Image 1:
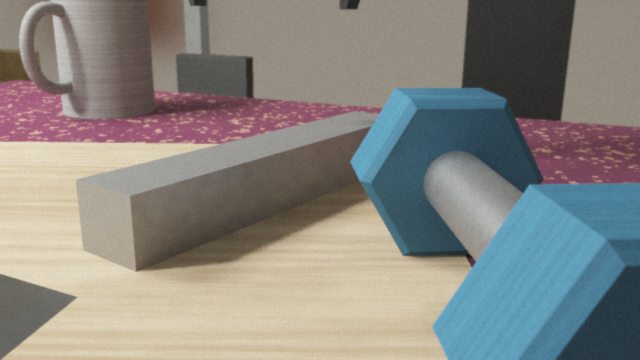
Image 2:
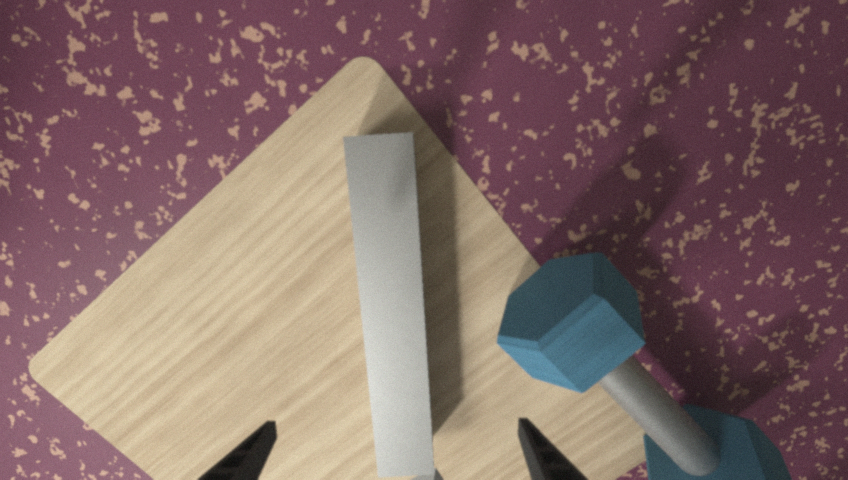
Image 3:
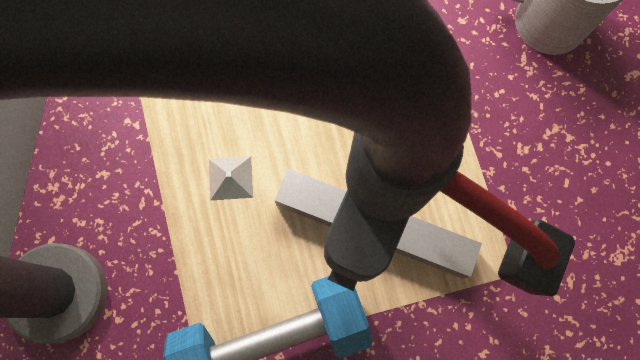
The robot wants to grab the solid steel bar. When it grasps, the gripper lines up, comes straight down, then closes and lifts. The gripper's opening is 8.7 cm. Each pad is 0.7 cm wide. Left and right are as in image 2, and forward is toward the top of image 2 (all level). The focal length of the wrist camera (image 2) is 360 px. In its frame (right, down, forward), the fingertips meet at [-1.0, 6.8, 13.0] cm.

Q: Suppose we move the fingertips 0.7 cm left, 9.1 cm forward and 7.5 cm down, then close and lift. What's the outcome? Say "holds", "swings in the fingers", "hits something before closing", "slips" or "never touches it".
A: swings in the fingers
